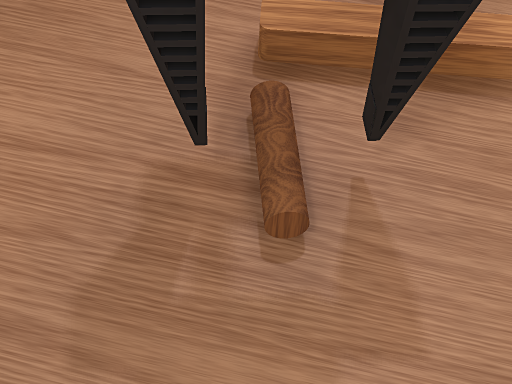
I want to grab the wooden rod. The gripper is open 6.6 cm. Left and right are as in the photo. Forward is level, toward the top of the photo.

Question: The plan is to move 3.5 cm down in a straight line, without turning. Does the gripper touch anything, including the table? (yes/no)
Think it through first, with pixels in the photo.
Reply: Path of the gripper's tip: (286, 130) to (280, 184)
Height above the table: 2.3 cm to -1.3 cm
After 2.3 cm, a finger hits the table at (354, 152).
Answer: yes
